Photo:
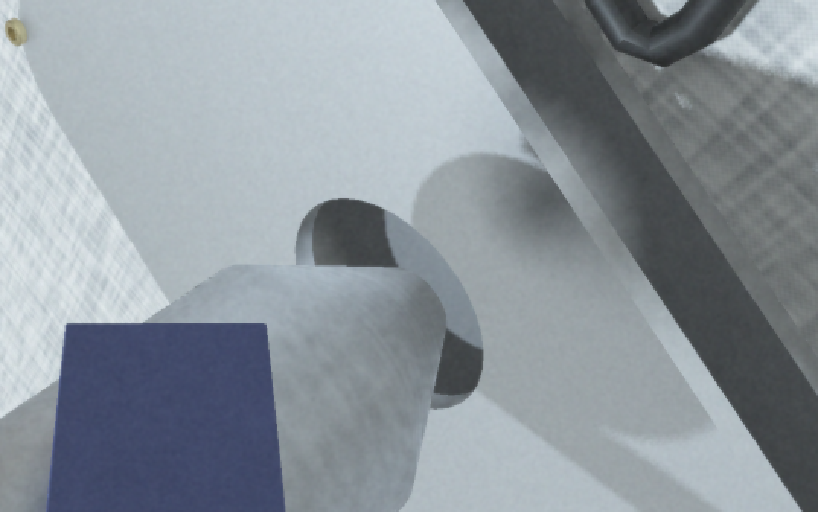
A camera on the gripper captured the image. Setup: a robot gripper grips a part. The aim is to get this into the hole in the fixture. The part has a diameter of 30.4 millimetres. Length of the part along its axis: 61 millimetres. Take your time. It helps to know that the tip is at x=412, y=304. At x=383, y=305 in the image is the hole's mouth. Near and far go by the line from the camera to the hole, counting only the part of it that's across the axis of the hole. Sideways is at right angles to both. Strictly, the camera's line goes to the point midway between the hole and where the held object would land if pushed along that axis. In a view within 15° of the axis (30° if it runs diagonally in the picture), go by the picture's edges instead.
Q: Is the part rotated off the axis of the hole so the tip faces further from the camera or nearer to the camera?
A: nearer
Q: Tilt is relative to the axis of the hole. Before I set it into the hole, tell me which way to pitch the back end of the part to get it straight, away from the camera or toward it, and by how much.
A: Toward the camera by 2.0°
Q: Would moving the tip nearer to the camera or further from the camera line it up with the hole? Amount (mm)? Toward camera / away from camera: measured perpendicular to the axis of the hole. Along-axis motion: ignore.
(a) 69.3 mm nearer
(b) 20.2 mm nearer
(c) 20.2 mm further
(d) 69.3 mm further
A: c
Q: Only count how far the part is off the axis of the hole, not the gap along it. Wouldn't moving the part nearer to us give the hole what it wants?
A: No
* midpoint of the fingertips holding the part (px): x=165, y=474
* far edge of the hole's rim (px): x=331, y=345
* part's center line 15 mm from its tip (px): x=321, y=375
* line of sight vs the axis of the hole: 53.7 degrees
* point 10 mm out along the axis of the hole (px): x=332, y=343
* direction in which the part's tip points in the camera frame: [0.75, -0.42, 0.51]
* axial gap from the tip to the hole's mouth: 11.6 mm
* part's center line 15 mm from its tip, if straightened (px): x=323, y=374
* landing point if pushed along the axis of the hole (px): x=474, y=256
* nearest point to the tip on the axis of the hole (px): x=324, y=350
